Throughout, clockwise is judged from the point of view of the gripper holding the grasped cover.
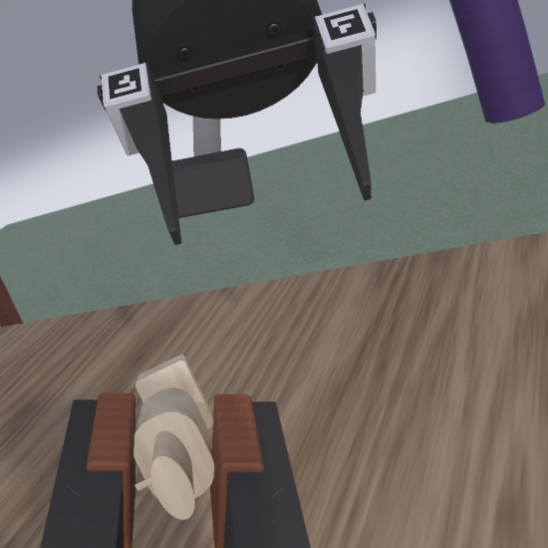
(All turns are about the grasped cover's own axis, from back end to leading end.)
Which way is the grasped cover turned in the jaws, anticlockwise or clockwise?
anticlockwise
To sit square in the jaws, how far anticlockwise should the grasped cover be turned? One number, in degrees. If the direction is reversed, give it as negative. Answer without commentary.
-27
